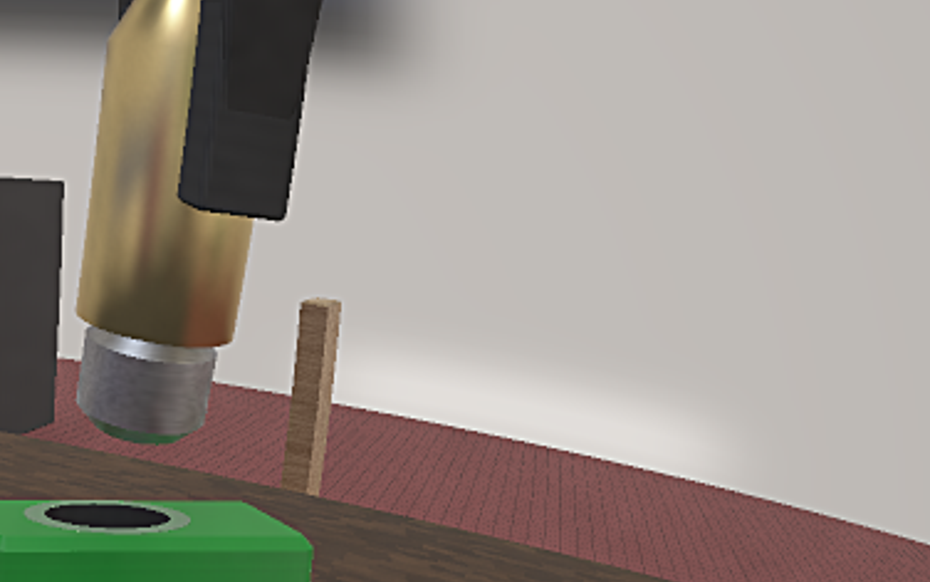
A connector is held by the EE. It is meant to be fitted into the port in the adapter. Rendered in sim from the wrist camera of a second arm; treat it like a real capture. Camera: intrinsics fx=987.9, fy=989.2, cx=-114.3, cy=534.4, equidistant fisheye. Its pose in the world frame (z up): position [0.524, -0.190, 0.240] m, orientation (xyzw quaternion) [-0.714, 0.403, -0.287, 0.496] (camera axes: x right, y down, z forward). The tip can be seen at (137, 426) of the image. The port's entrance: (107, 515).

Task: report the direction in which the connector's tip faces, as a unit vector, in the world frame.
[0.10, 0.12, -0.99]
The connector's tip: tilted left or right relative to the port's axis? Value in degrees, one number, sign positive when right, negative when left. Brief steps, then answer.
Tip at (137, 426)
50 mm back along its center line: (194, 30)
If it were straight, that would be at (138, 41)
The difference has a component of 52.1 px right
At about 8.17 px/mm, that's 52.1 / 8.17 = 6.4 mm
Its back end leans asin(6.4 / 50) = 7° that way, so its tip points left
Final answer: -7
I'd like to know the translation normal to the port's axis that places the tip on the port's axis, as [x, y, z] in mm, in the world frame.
[3.4, 4.6, -0.7]
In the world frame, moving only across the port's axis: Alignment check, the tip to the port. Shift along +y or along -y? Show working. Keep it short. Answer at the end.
Move right ≈ -3.5 mm, along [0.29, -0.96, 0.04]
Move farther from the camera ≈ 4.6 mm, along [0.95, 0.29, -0.12]
y: -3.5 × -0.96 + 4.6 × 0.29 = 4.7 mm
Final answer: +y
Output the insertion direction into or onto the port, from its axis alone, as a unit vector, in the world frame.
[-0.11, -0.08, -0.99]
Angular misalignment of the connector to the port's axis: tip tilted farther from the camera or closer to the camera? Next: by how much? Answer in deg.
15° farther
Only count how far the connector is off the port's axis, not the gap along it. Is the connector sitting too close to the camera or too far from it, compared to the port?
Too close
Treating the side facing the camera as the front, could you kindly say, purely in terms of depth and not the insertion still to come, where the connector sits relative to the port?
In front of it
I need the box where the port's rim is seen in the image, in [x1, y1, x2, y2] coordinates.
[44, 503, 169, 528]
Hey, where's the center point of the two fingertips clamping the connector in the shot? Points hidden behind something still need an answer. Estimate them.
(184, 189)
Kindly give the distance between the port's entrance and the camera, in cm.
13.4 cm
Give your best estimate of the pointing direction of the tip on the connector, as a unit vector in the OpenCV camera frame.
[-0.06, 0.88, 0.47]
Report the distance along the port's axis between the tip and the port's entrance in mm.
12.6 mm
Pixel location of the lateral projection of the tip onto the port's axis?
(110, 422)
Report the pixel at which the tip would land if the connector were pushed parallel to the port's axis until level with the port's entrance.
(132, 523)
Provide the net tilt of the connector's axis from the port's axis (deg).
16
